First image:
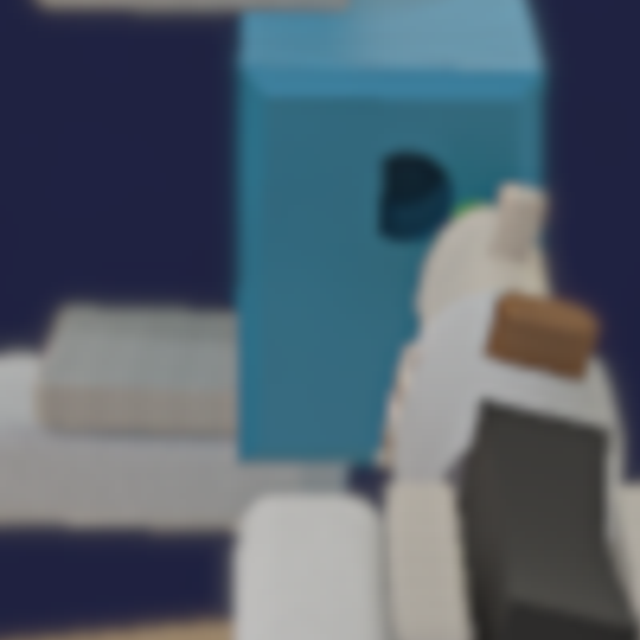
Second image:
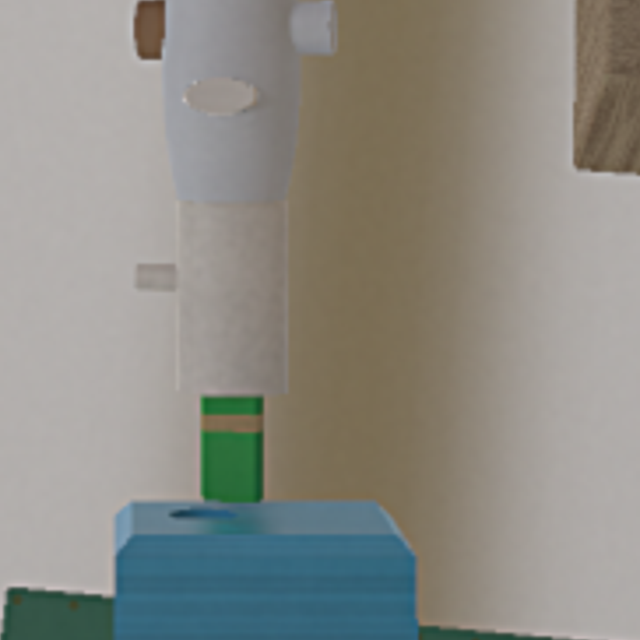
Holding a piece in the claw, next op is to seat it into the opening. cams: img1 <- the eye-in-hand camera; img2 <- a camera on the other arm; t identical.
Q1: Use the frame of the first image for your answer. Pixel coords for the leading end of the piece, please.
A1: (473, 246)
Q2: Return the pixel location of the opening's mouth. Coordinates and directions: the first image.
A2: (407, 197)
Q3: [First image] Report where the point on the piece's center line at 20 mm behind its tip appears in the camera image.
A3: (494, 376)
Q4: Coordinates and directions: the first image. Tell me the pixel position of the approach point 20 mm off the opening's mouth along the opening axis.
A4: (420, 322)
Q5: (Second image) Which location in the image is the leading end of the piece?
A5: (232, 499)
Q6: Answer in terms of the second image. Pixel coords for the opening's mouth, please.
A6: (203, 514)
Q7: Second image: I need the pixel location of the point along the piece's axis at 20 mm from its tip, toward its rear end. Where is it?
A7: (231, 200)
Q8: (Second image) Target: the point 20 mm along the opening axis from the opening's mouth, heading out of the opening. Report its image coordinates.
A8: (202, 209)
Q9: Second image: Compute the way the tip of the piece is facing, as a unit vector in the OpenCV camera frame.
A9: [0.00, 1.00, -0.06]
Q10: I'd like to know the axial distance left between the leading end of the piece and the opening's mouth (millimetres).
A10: 0.5 mm
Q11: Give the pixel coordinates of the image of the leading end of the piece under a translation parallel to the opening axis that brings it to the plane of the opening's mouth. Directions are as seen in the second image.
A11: (232, 506)
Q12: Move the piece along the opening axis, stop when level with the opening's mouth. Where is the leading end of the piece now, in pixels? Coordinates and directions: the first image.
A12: (473, 243)
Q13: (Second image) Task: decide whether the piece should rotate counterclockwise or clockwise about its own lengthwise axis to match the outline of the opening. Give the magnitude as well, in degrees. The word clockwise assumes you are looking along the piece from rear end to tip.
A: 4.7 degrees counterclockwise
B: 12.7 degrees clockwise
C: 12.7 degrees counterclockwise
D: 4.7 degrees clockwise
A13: C
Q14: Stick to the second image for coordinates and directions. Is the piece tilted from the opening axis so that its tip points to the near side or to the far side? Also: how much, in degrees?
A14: 0.0 degrees
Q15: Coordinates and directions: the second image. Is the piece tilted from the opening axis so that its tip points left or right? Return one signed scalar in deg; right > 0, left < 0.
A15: 0.0
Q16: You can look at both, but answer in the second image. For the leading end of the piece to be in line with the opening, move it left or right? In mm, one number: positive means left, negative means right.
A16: 2.0
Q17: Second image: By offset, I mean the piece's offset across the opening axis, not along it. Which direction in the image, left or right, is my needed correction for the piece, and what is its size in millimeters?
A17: Left, 2.0 mm
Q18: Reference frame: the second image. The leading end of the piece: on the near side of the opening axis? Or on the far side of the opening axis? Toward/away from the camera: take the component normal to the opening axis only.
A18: far side
